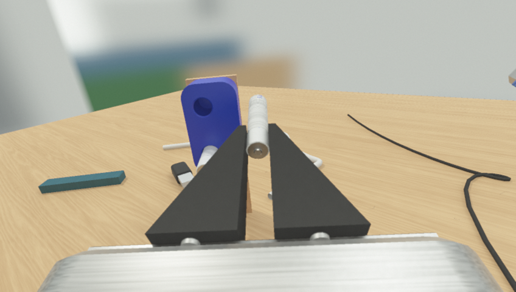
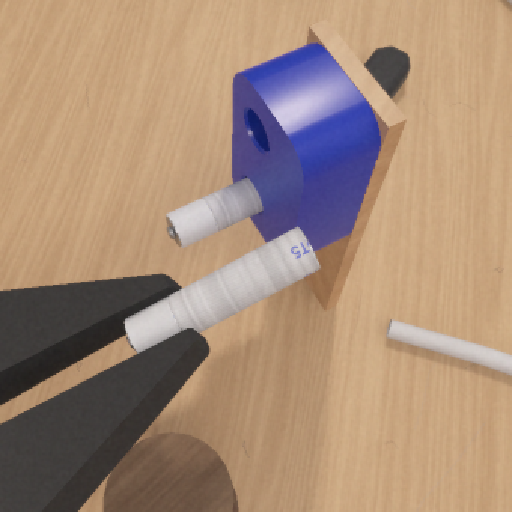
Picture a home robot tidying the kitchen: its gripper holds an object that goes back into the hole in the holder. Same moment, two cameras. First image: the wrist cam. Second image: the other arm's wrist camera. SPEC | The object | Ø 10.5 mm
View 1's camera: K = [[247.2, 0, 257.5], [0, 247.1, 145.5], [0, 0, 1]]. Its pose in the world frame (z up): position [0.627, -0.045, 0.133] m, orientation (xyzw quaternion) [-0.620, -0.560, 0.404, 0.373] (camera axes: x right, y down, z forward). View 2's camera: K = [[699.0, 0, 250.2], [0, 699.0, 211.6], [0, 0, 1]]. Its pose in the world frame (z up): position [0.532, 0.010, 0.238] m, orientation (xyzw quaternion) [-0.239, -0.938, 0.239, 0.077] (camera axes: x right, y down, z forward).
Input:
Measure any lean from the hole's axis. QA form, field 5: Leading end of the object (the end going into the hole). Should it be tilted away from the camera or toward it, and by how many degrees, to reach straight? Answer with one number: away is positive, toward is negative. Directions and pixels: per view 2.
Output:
16°
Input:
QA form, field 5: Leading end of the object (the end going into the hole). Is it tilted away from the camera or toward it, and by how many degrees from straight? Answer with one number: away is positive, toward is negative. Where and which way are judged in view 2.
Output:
-16°
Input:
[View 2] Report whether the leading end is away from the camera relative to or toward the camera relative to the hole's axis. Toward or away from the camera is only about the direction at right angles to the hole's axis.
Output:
toward
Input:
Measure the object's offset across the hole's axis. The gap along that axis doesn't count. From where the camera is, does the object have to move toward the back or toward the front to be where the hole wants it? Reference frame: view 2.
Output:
back
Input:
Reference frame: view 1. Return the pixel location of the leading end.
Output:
[257, 102]
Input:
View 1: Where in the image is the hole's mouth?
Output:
[202, 107]
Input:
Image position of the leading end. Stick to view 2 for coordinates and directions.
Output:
[310, 246]
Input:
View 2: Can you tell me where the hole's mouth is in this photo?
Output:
[256, 131]
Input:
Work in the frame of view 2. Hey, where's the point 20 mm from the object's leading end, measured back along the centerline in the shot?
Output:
[230, 289]
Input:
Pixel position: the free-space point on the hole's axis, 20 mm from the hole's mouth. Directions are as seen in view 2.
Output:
[182, 163]
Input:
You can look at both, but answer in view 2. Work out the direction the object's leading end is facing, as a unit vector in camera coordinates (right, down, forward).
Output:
[0.88, -0.47, -0.02]
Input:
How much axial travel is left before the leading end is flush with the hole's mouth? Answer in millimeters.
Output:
5 mm
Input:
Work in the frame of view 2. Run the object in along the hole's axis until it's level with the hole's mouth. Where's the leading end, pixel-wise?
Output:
[329, 237]
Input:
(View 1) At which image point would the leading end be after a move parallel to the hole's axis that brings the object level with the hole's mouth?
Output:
[257, 100]
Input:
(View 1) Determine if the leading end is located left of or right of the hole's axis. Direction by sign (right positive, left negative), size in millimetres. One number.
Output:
33
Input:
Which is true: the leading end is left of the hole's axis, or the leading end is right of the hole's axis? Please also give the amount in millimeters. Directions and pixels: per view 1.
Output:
33 mm right
